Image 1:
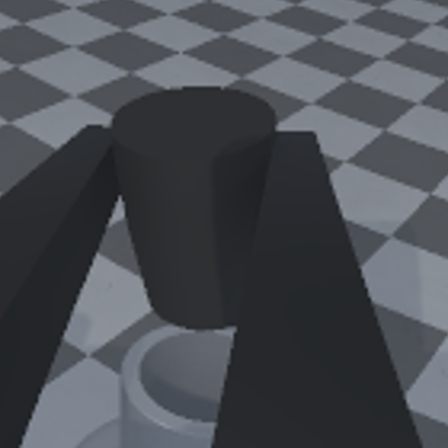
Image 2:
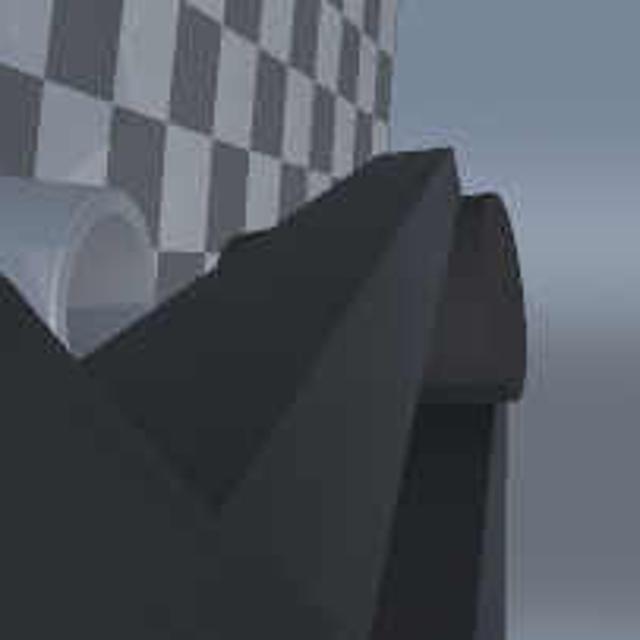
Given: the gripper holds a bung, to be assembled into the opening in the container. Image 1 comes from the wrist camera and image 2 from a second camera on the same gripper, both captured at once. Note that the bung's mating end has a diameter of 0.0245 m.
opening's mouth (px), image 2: (109, 304)
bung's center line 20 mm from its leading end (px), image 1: (199, 196)
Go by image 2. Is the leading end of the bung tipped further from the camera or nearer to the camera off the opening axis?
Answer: further
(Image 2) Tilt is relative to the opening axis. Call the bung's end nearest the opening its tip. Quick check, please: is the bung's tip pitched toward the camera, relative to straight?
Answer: No
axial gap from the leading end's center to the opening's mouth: 20 mm
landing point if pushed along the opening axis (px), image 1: (200, 374)
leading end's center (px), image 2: (247, 314)
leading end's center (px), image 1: (208, 293)
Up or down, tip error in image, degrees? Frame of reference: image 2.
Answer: Down 7.6°
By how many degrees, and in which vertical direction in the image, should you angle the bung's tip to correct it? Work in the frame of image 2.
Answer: 7.6° up
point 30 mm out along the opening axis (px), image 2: (321, 327)
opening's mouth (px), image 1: (206, 374)
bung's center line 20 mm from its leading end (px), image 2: (395, 305)
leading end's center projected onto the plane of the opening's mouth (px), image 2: (108, 298)
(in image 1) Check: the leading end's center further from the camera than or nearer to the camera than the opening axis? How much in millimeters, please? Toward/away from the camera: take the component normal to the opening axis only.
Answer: 0 mm
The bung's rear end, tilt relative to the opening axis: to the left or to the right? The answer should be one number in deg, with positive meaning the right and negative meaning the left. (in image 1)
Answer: -8.7
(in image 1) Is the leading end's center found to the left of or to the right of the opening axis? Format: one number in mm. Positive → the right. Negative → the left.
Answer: -1
